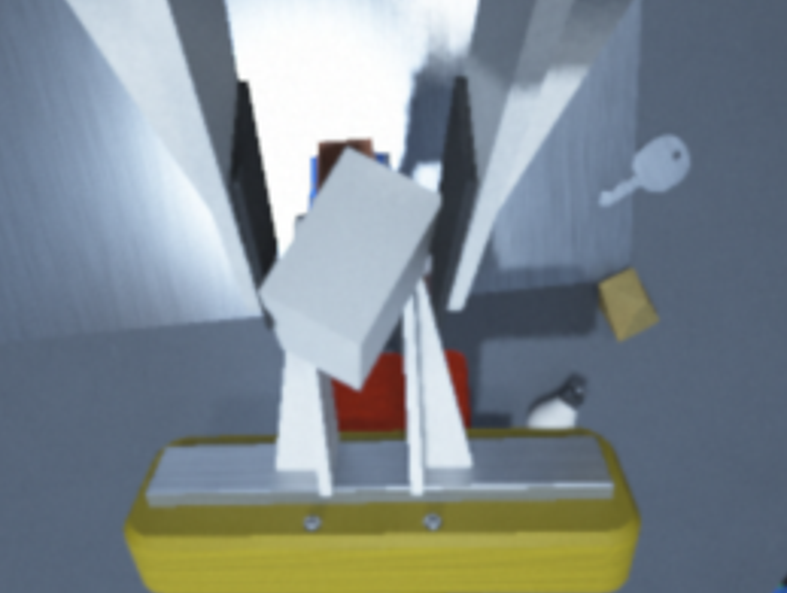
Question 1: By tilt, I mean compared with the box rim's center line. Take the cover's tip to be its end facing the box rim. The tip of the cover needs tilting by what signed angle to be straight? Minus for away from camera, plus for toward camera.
+6.2°
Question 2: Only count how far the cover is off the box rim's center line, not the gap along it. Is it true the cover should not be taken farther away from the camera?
No
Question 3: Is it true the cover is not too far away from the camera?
Yes
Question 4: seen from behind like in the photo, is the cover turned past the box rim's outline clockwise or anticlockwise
clockwise
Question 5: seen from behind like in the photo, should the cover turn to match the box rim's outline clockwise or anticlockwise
anticlockwise
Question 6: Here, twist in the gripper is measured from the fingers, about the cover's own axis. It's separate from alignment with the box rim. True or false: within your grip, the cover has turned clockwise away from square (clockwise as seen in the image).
True
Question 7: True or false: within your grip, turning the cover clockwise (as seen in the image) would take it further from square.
True
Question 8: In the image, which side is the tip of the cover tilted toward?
Left
